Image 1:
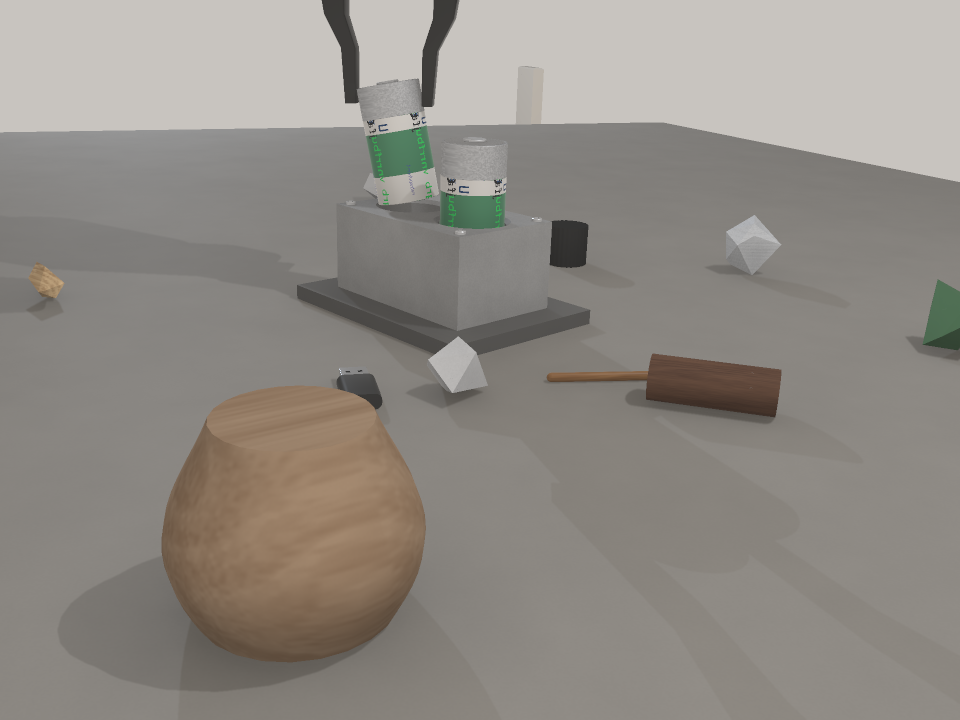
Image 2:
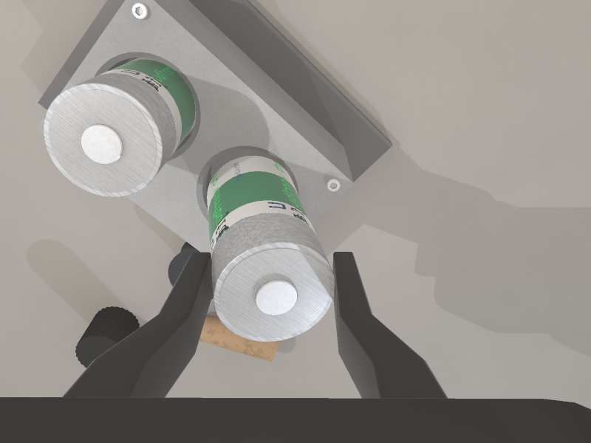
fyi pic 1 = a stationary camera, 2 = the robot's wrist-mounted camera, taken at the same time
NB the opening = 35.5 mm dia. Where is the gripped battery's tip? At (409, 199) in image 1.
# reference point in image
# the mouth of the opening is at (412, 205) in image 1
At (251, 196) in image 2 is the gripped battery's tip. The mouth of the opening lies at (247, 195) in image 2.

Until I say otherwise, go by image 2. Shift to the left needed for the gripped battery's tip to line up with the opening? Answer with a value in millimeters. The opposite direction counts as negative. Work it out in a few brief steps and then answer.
Tip at (251, 196), opening at (247, 195)
Gap along the axis ≈ 3.3 mm
Pushed straight in, it lands at (252, 193)
Its miss has a component of 3.9 px to the right
Scale that way ≈ 2.62 px/mm
Offset = 3.9 / 2.62 = 1.5 mm
Final answer: 1.5
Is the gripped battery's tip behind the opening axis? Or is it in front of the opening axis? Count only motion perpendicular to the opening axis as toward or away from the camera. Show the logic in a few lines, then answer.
Image 2: tip at (251, 196), opening at (247, 195)
Image 1: tip at (409, 199), opening at (412, 205)
Let g be the gap along the axis, d the offset away from image 2's camera, and s the offset to the right in image 2
s ≈ 1.5 mm
In image 2 it looks 0.0 mm out along the axis: 0.41 g + 0.91 d - 0.01 s = 0.0
In image 1 it looks 3.1 mm out along the axis: 0.98 g + 0.17 d + 0.07 s = 3.1
Solving: g = 3.3 mm, d = -1.5 mm
Final answer: in front
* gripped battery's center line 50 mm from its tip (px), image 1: (391, 104)
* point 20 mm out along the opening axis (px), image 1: (412, 168)
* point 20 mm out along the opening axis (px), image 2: (241, 218)
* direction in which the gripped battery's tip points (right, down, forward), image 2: [-0.19, -0.48, 0.86]
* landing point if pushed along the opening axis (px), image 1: (408, 205)
